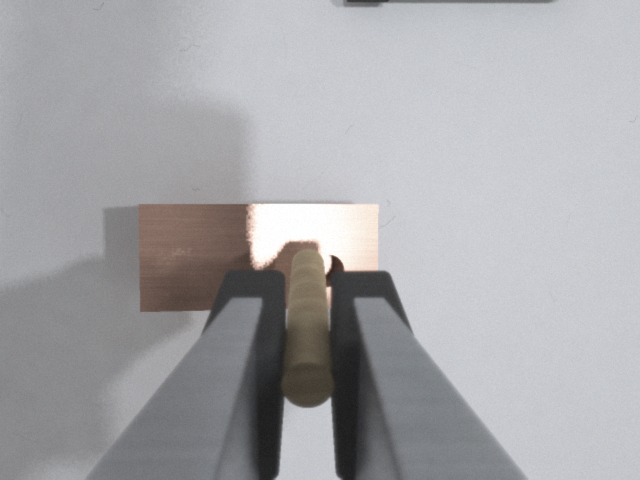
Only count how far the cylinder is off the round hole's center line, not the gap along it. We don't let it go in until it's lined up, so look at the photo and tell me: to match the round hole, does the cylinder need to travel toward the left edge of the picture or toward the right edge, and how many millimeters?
Toward the right edge, 7.1 mm
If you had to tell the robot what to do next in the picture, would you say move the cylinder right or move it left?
I'd say move it right.
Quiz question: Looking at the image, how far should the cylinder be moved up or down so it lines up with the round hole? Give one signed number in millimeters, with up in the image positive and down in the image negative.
-3.5 mm
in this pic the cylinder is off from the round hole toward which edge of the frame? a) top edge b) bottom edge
a
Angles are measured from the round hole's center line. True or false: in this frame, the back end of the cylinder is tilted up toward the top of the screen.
False
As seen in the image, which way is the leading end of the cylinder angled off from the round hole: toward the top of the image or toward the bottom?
top
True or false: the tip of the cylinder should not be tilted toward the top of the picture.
True
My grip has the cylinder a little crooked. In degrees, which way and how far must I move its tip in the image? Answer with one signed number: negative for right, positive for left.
7°
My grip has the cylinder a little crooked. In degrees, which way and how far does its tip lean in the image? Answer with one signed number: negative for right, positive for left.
-7°
